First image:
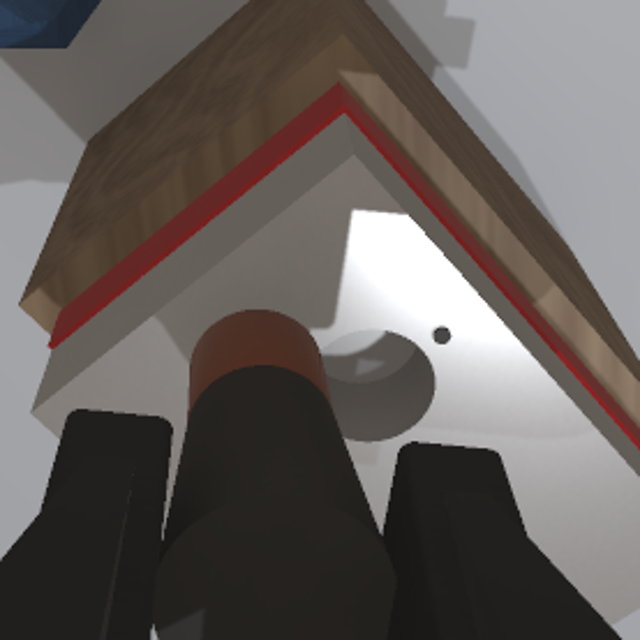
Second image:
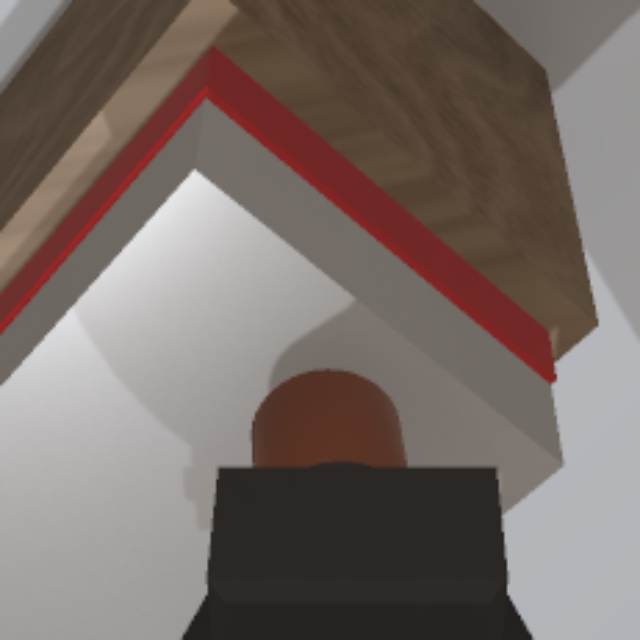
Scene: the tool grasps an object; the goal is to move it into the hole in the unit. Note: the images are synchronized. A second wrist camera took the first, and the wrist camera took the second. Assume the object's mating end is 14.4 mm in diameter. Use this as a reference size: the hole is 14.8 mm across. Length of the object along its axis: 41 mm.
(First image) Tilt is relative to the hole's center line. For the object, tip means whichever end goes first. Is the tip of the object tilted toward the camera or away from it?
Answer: away
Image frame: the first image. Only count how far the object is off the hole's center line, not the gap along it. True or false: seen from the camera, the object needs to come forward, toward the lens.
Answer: False
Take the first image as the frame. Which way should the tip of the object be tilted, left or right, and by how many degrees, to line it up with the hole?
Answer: Right, 2 degrees
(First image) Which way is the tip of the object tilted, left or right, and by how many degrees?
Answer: Left, 2 degrees
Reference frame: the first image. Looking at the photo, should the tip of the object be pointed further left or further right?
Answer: It should be pointed further right.
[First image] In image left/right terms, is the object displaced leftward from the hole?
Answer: Yes
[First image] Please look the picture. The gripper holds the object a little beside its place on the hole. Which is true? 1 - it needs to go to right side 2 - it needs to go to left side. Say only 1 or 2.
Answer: 1
